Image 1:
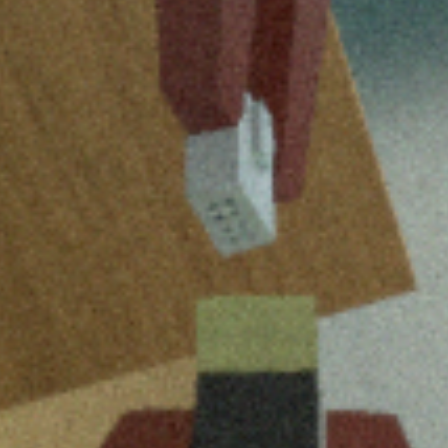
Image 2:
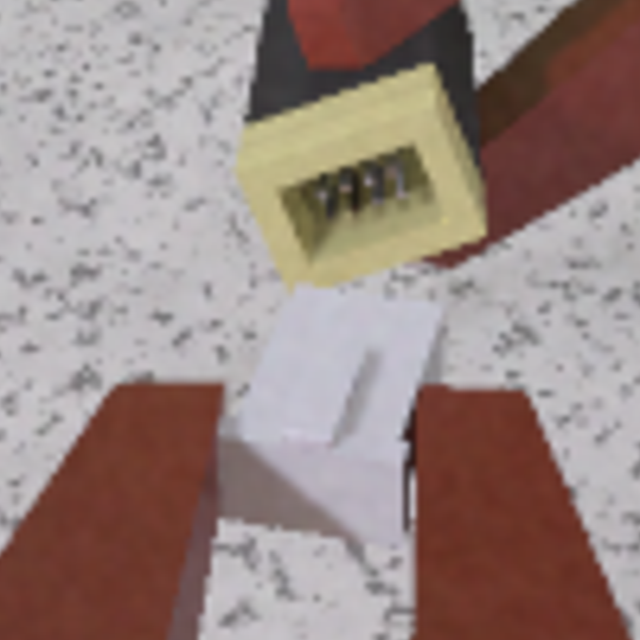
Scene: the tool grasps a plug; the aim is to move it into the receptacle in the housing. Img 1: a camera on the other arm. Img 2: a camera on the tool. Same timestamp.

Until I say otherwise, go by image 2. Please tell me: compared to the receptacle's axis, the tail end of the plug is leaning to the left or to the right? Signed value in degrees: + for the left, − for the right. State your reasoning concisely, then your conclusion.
Tip at [370, 328]
10 mm back along its center line: [335, 419]
If it were straight, that would be at [367, 409]
The difference has a component of 31.6 px to the left
At about 14.76 px/mm, that's 31.6 / 14.76 = 2.1 mm
Its tail end leans asin(2.1 / 10) = 12° that way, so its tip points to the right
So: 12

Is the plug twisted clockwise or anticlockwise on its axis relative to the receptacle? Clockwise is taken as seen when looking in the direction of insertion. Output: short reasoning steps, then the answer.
Across its tip, its midline runs from [297, 317] to [445, 338]
Matched to the receptacle, that would run from [303, 340] to [440, 315]
So it's rolled about 21° clockwise
So: clockwise

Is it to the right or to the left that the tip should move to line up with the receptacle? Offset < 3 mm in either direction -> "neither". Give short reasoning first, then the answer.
Tip at [370, 328], receptacle at [361, 204]
Gap along the axis ≈ 13.1 mm
Pushed straight in, it lands at [374, 236]
Its miss has a component of 14.2 px to the right
Scale that way ≈ 12.69 px/mm
Offset = 14.2 / 12.69 = 1.1 mm
So: neither

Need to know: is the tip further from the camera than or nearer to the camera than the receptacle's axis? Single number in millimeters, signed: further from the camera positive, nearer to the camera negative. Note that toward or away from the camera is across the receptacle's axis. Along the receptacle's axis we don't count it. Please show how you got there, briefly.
Image 2: tip at [370, 328], receptacle at [361, 204]
Image 1: tip at [230, 221], receptacle at [257, 329]
Let g be the gap along the axis, d the offset away from image 2's camera, and s the offset to the right in image 2
s ≈ 1.1 mm
In image 2 it looks 8.8 mm out along the axis: 0.48 g + 0.88 d - 0.01 s = 8.8
In image 1 it looks 12.0 mm out along the axis: 0.92 g - 0.16 d + 0.37 s = 12.0
Solving: g = 13.1 mm, d = 2.9 mm
So: 2.9

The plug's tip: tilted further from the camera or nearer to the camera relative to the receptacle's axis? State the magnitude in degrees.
nearer, 6°

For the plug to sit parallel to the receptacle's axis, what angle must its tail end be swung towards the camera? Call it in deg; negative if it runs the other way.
6
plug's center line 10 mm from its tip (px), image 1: [230, 158]
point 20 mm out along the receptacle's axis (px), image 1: [257, 168]
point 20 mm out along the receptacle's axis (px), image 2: [354, 347]
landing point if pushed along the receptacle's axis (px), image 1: [229, 330]
